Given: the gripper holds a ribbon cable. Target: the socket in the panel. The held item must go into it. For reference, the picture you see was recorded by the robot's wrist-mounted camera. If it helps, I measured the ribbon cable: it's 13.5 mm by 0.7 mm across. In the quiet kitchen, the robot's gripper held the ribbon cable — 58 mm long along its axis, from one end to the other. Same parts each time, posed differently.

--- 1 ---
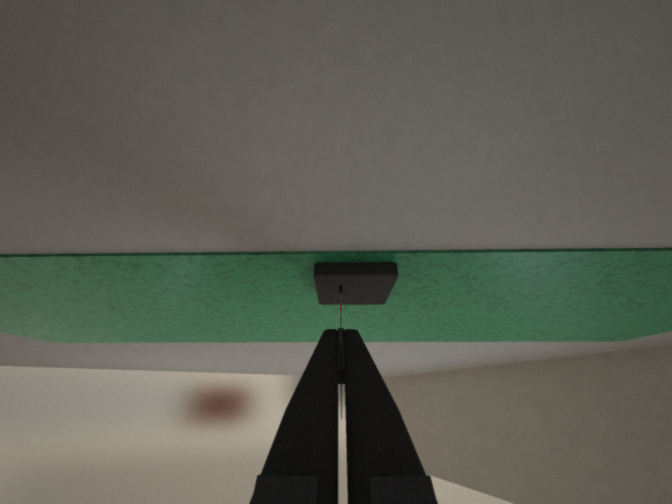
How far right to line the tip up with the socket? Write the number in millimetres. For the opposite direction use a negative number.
0.0
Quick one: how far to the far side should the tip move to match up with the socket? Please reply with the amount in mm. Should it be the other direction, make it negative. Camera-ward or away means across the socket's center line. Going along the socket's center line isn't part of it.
0.0
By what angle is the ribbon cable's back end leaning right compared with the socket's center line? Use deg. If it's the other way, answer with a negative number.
0

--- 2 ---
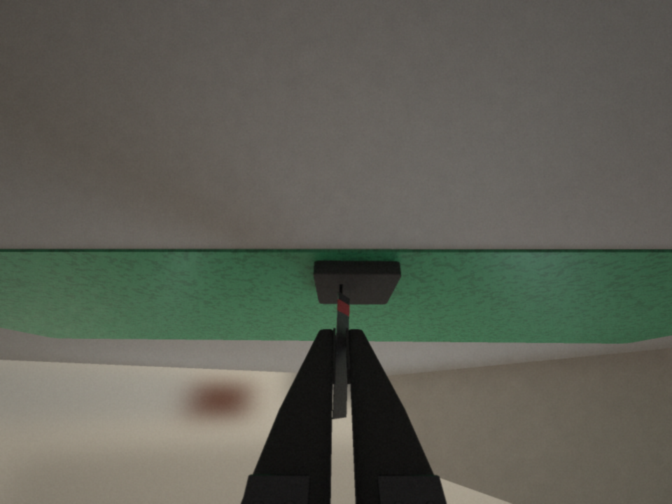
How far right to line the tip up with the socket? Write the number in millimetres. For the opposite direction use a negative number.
-1.6
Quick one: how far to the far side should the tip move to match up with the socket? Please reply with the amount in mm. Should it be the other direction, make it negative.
-3.8
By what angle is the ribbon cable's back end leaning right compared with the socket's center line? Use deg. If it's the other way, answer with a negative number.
-2

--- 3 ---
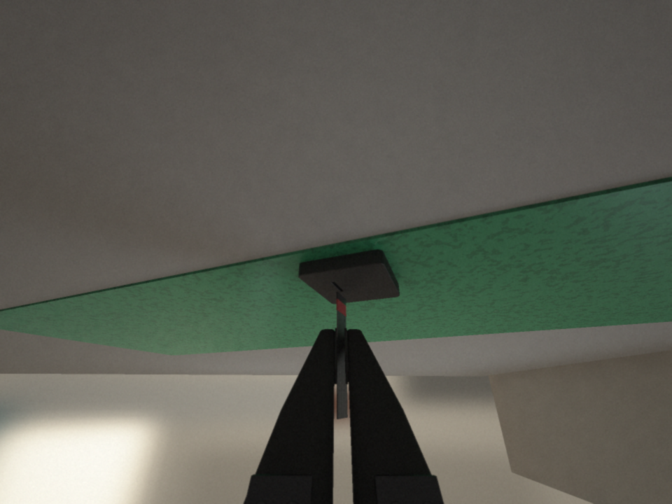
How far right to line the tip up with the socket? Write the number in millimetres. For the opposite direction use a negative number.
-2.1
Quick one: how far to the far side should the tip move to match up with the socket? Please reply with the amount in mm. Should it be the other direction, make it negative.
-7.8
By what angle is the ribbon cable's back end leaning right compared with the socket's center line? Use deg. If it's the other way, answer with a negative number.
0

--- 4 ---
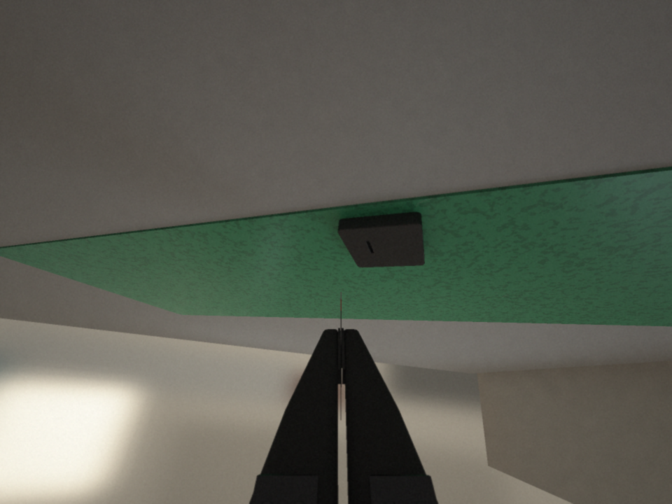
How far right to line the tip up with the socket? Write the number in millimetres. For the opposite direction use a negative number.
14.1
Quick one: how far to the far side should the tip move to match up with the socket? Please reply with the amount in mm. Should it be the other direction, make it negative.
-5.9
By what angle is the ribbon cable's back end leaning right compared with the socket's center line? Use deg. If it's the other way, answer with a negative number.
5

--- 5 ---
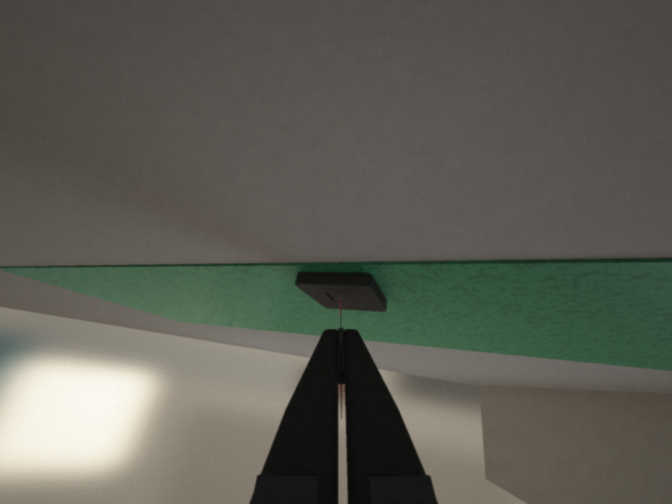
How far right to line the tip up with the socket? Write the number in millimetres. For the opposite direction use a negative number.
-6.1
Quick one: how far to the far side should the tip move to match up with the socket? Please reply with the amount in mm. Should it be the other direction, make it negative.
9.8
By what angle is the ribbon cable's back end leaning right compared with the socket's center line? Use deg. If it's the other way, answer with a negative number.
8

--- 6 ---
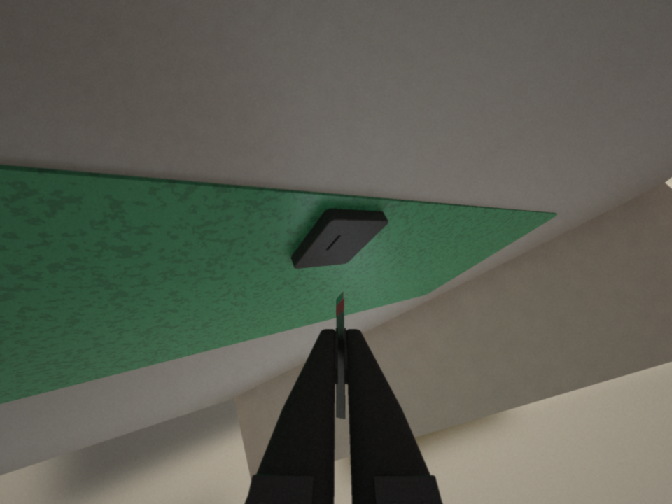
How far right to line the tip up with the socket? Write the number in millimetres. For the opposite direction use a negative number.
8.1
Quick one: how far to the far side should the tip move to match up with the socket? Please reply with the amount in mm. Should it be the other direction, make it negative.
-9.1
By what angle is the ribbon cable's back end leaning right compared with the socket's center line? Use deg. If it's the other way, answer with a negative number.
-21

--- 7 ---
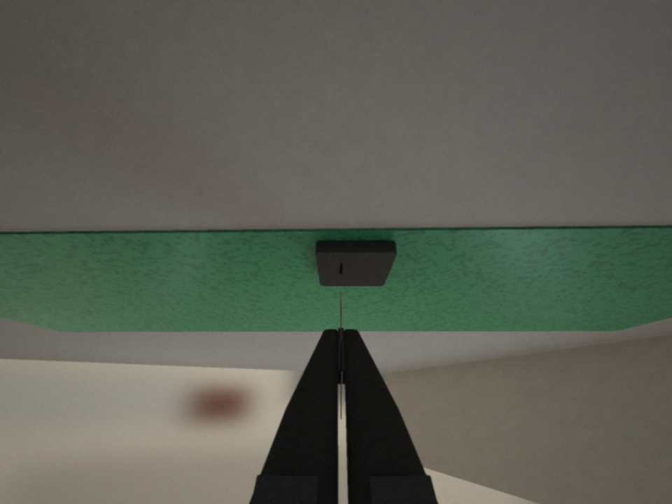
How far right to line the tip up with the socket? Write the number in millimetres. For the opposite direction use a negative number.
0.2
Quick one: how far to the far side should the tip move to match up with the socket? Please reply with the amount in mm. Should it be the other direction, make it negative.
-0.2
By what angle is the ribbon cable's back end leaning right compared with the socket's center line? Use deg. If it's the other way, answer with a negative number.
0

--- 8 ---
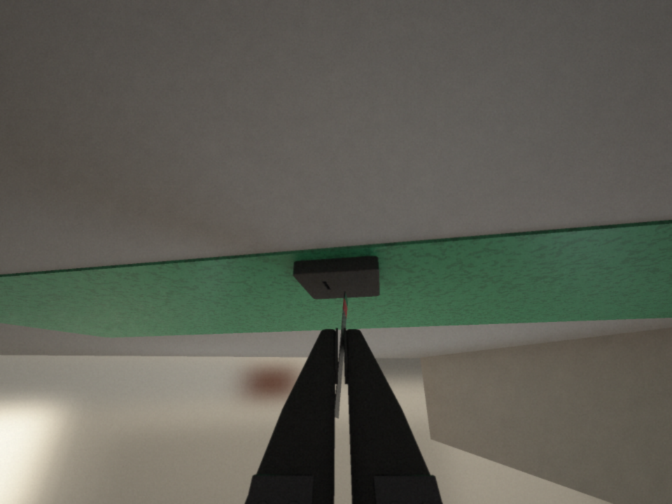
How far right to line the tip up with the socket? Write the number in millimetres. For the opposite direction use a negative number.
-10.7
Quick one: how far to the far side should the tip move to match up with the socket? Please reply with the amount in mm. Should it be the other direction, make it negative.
-4.6
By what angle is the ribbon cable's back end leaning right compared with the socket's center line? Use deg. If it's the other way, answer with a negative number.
-6
